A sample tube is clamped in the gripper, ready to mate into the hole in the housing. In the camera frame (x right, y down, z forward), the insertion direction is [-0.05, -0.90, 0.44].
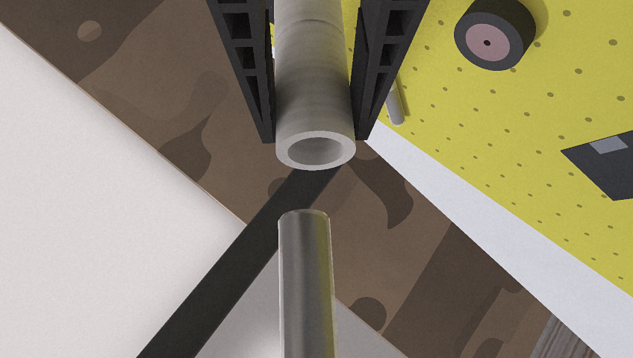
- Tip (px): [303, 217]
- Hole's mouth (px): [316, 152]
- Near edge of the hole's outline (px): [315, 137]
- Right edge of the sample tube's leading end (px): [327, 216]
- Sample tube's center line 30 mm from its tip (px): [308, 336]
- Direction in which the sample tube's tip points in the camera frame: [-0.05, -0.90, 0.44]
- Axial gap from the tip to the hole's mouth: 21.0 mm
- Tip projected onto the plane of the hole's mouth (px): [301, 149]
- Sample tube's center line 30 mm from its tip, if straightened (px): [308, 336]

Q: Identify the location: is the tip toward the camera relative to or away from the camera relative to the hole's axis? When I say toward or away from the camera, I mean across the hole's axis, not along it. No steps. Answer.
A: Toward

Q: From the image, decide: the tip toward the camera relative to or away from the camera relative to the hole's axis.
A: Toward

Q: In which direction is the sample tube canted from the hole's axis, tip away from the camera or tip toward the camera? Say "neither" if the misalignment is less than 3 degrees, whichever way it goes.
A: neither

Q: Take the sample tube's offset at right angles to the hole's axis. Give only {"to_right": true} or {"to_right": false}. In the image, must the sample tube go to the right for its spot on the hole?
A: {"to_right": true}
